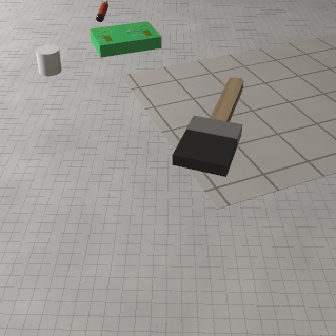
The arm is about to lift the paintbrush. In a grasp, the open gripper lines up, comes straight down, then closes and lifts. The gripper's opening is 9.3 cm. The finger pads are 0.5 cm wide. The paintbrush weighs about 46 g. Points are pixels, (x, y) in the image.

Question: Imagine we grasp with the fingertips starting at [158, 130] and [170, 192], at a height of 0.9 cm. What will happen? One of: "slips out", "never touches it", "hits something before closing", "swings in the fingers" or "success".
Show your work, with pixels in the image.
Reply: Way in: clear.
Between the pads: nothing. They close 0.6 cm to the side of it.
Answer: never touches it
